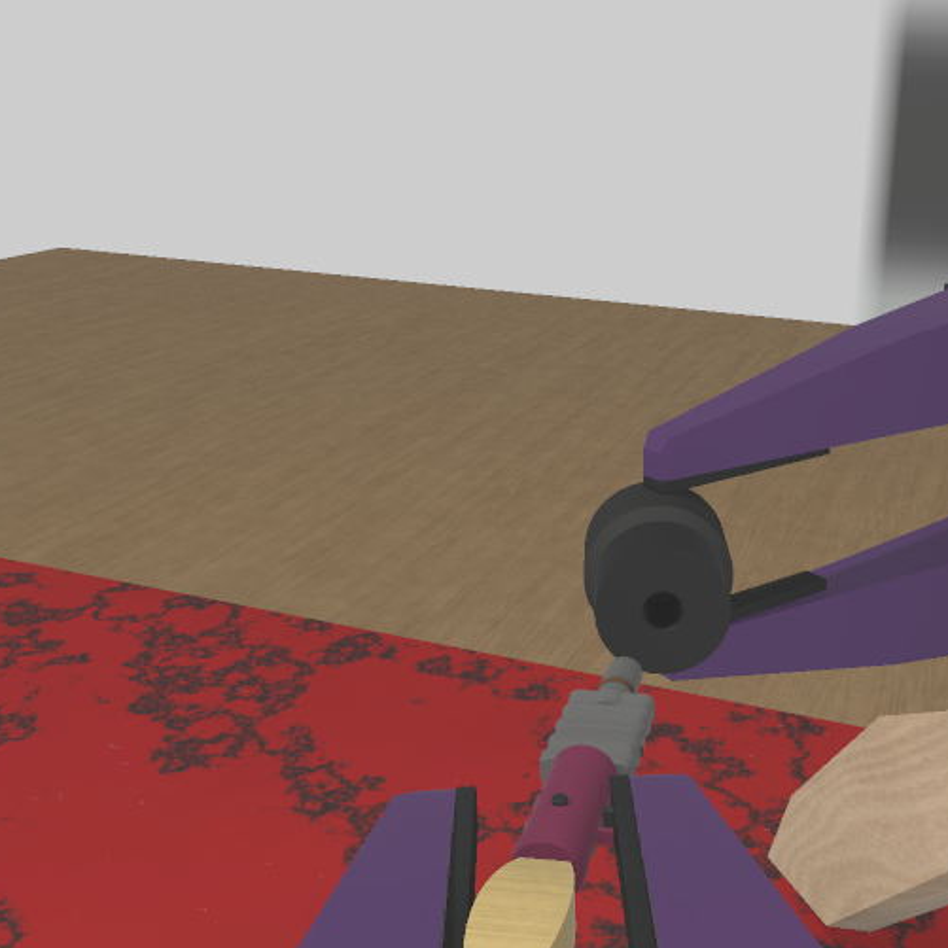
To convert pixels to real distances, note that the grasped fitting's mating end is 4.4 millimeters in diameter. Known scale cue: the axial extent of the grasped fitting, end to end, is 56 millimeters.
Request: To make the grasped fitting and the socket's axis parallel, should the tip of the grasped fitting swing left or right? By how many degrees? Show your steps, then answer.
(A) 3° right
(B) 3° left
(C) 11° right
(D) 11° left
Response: Tip at (625, 672)
30 mm back along its center line: (570, 811)
If it were straight, that would be at (631, 815)
The difference has a component of 60.7 px left
At about 10.33 px/mm, that's 60.7 / 10.33 = 5.9 mm
Its rear end leans asin(5.9 / 30) = 11° that way, so its tip points right
So: D
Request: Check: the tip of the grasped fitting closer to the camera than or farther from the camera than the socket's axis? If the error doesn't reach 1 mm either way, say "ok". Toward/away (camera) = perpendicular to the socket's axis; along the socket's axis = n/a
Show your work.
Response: Tip at (625, 672), socket at (663, 611)
Gap along the axis ≈ 6.8 mm
Pushed straight in, it lands at (624, 647)
Its miss has a component of 32.5 px farther from the camera
Scale that way ≈ 7.28 px/mm
Offset = 32.5 / 7.28 = 4.5 mm
So: Farther
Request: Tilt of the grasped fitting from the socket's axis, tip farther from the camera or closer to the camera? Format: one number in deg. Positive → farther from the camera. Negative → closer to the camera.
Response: +1
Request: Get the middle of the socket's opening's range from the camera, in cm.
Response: 15.1 cm
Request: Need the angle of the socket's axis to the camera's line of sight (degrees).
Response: 24°
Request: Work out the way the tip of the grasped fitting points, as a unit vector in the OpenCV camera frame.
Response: [0.16, -0.24, 0.96]
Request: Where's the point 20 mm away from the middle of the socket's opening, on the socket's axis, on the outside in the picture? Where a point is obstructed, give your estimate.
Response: (672, 686)
